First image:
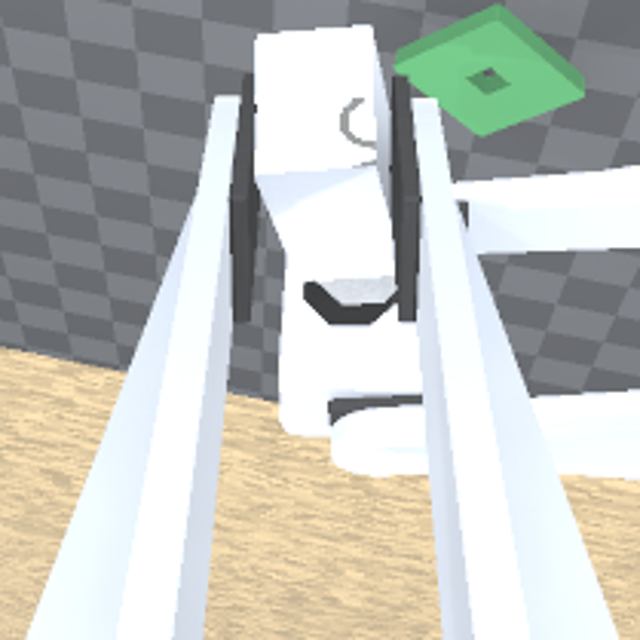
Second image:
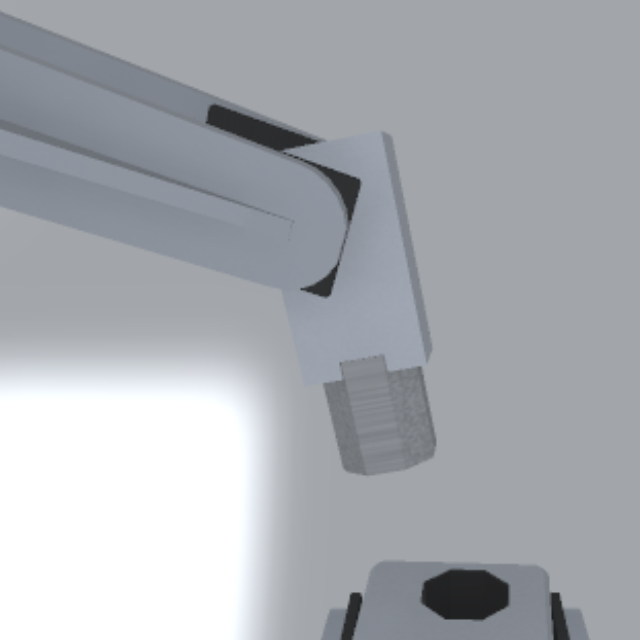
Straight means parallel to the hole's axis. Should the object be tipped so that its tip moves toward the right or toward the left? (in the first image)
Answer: Its tip should move toward the left.
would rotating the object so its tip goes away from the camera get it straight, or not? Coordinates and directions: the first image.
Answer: no
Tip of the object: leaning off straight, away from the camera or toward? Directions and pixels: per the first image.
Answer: Away
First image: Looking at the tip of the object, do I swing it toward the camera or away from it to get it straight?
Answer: Toward
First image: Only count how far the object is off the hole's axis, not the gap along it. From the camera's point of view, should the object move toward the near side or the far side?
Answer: Toward the far side.
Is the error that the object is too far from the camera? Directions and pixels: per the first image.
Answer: No
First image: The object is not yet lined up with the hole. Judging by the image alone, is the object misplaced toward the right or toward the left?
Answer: Toward the right
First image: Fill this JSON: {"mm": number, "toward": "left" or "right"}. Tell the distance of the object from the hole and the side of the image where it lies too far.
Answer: {"mm": 2.1, "toward": "right"}
